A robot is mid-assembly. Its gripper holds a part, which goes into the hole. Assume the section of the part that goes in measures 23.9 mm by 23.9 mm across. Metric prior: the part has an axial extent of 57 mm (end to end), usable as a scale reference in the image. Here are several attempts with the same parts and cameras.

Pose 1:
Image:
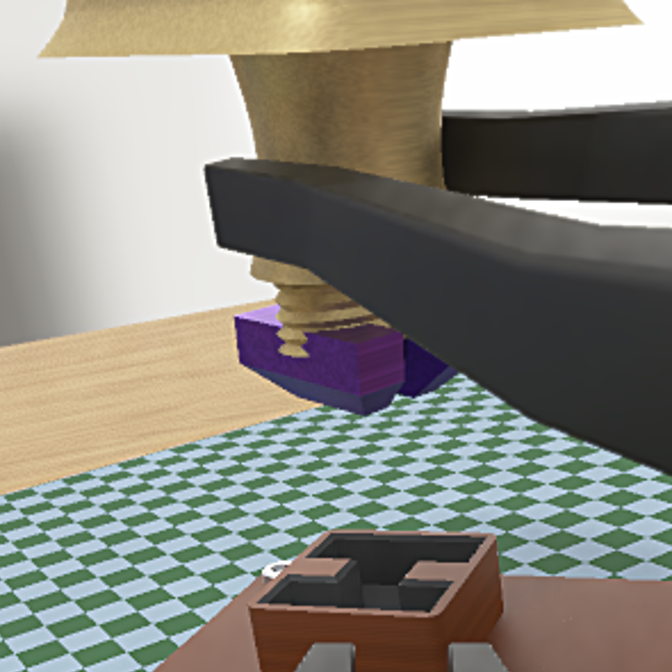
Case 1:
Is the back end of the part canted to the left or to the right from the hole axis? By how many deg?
Right, 4 deg
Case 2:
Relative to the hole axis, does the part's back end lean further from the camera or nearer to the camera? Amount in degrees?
Nearer, 4 deg
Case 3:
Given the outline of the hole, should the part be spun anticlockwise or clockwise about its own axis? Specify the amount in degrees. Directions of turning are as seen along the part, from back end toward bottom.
Anticlockwise, 24 deg
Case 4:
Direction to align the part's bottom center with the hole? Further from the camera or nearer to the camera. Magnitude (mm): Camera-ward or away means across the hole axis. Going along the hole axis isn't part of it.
Further, 1 mm
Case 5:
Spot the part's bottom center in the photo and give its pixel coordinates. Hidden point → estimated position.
(366, 393)
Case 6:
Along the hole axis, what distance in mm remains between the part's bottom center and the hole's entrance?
26 mm

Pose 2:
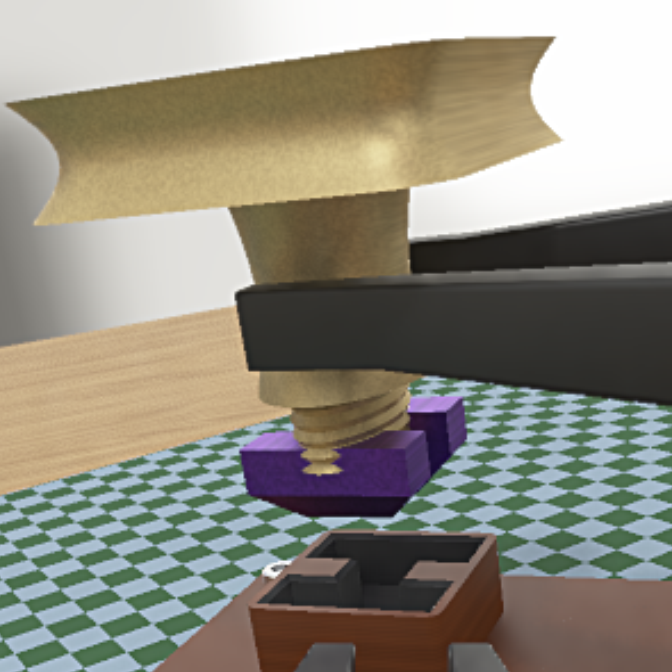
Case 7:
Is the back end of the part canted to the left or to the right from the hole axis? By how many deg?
0 deg
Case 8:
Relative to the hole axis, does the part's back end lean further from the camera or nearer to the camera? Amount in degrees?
0 deg
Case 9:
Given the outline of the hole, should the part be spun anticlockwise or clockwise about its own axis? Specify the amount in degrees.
0 deg
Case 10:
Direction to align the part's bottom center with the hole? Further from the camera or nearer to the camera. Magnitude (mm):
0 mm
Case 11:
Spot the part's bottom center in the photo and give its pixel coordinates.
(366, 500)
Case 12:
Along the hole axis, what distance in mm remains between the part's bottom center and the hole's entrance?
11 mm

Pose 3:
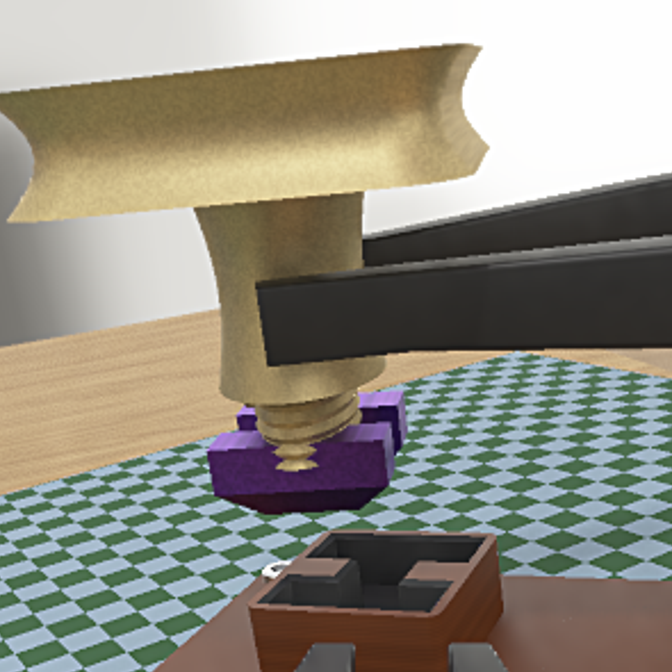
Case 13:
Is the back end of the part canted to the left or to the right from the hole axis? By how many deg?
Right, 1 deg
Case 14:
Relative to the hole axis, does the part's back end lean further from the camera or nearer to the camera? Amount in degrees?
Nearer, 1 deg
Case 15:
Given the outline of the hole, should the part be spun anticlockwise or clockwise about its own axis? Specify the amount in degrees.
Clockwise, 14 deg
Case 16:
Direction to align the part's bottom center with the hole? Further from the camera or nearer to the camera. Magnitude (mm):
Nearer, 3 mm
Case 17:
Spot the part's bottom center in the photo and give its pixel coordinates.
(320, 495)
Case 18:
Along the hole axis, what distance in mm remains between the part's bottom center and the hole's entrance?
11 mm

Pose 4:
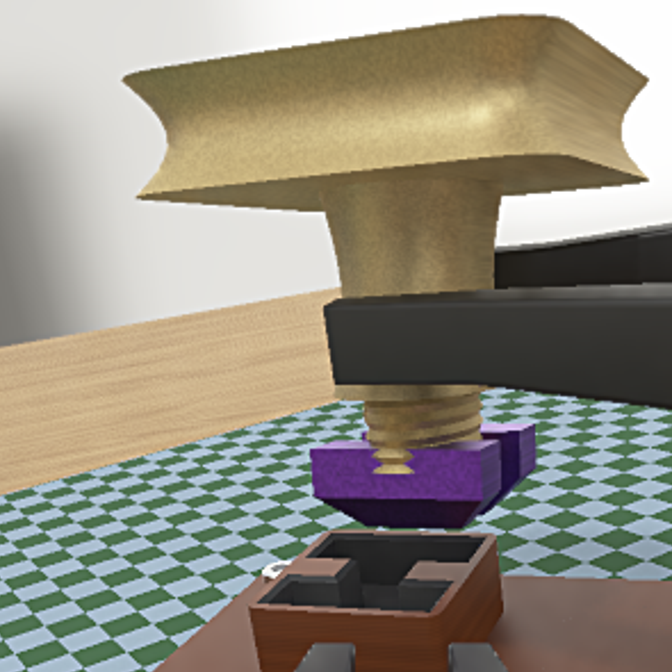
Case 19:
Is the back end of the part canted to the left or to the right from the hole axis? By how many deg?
Right, 4 deg
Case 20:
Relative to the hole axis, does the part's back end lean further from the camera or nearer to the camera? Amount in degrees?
Further, 9 deg
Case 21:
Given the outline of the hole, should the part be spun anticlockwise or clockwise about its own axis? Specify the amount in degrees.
Anticlockwise, 1 deg
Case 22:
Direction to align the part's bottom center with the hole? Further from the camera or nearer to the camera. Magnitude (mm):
Further, 4 mm
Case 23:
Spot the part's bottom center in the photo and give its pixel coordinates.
(431, 518)
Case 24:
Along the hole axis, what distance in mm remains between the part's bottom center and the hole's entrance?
8 mm

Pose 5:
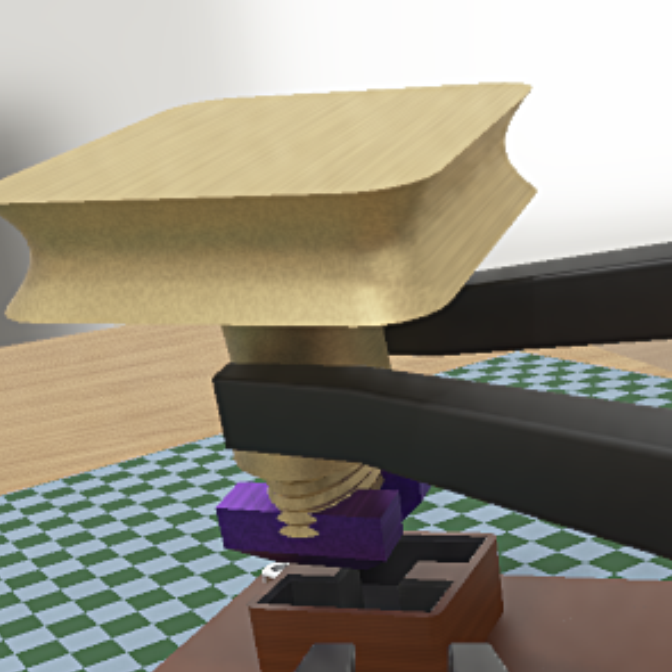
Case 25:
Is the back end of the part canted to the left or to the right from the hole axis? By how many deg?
0 deg
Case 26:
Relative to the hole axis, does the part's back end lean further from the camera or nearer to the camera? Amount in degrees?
Nearer, 9 deg
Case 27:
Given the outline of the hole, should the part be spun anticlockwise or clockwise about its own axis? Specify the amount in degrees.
Clockwise, 2 deg
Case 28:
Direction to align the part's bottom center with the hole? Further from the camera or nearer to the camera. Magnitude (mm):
Nearer, 2 mm
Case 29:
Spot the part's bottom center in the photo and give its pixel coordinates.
(338, 542)
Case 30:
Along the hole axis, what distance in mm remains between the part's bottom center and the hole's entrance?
4 mm

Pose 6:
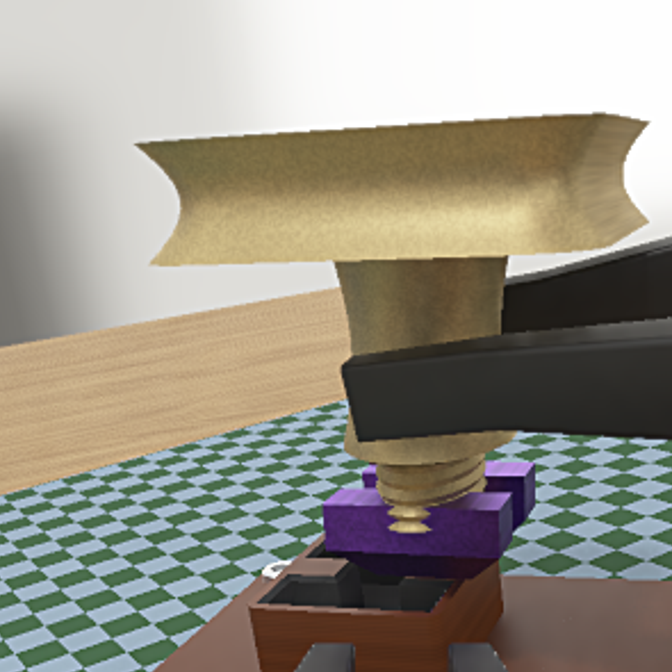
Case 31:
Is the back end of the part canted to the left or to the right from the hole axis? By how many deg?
Right, 4 deg
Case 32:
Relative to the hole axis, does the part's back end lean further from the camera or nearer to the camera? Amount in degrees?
Further, 3 deg
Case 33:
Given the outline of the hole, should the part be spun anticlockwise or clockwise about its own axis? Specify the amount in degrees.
Clockwise, 4 deg
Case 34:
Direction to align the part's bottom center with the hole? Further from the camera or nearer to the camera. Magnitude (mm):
Further, 5 mm
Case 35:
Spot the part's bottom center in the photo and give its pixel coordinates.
(436, 561)
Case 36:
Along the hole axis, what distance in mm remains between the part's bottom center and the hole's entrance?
2 mm

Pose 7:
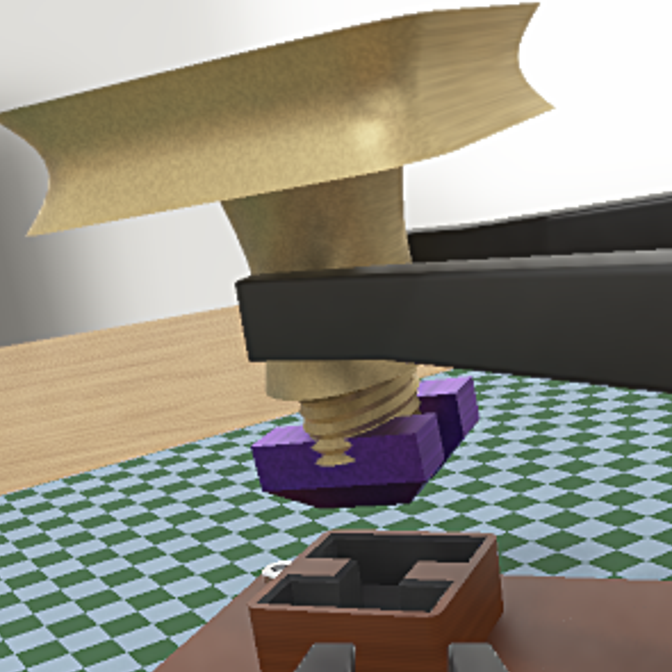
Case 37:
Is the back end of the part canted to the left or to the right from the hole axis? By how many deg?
Left, 4 deg
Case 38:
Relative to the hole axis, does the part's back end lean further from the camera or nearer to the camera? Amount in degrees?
0 deg
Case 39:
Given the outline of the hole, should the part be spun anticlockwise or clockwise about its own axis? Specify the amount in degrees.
0 deg
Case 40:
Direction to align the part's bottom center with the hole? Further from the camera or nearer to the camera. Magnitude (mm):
Further, 1 mm
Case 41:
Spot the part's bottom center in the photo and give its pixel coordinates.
(382, 488)
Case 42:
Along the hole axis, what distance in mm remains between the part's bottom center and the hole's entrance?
12 mm

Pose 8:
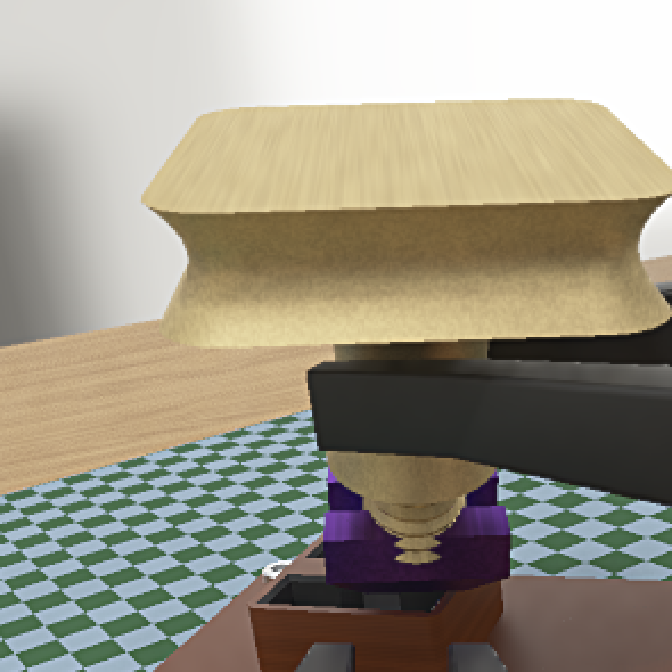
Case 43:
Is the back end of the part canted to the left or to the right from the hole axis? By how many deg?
Right, 5 deg
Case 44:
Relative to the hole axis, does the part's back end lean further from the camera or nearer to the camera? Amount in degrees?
Nearer, 9 deg
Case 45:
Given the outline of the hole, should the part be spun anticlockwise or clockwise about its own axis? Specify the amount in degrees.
Clockwise, 22 deg
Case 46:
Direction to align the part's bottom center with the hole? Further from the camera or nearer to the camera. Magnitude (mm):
Further, 5 mm
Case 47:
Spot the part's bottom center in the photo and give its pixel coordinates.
(415, 566)
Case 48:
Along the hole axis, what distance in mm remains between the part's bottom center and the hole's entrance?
2 mm
